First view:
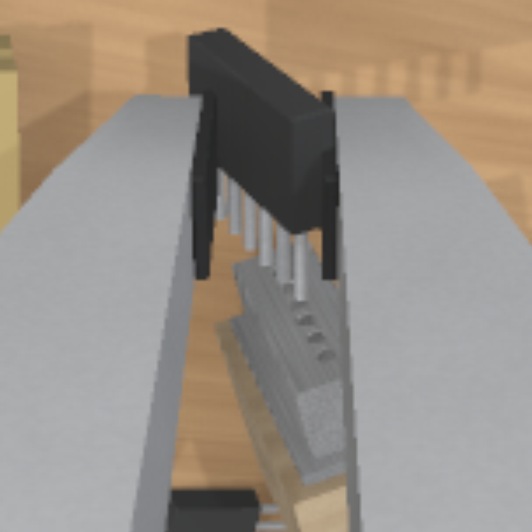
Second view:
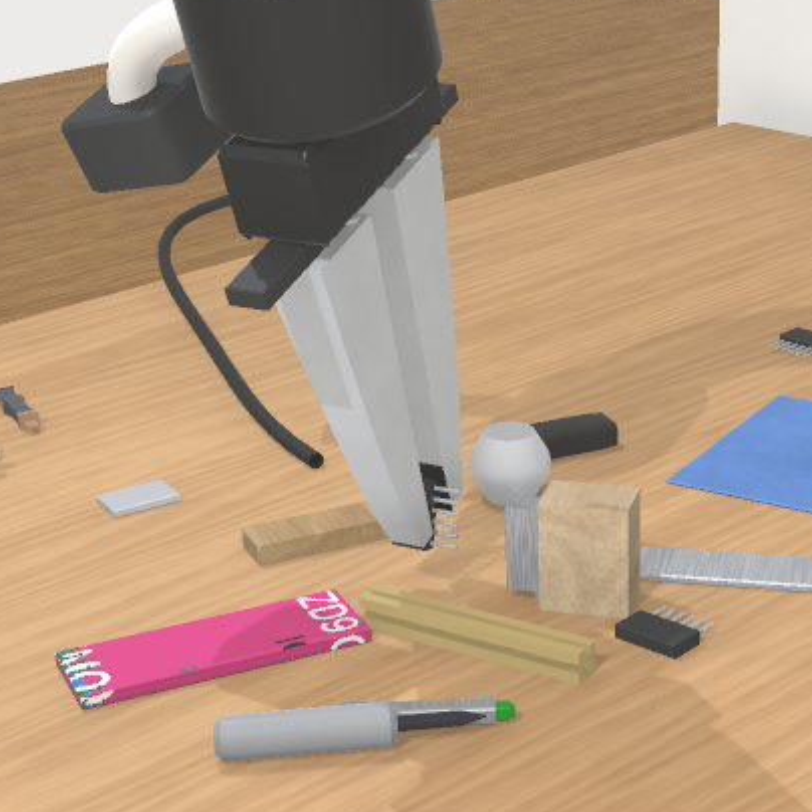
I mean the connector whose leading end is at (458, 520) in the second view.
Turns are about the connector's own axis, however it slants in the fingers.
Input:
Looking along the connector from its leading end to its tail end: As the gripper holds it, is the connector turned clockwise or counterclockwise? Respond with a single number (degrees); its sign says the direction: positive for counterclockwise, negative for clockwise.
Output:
-30
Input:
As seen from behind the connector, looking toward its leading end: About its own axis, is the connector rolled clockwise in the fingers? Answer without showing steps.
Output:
No
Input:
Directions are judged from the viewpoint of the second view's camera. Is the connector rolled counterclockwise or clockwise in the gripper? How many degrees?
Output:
Clockwise, 30°
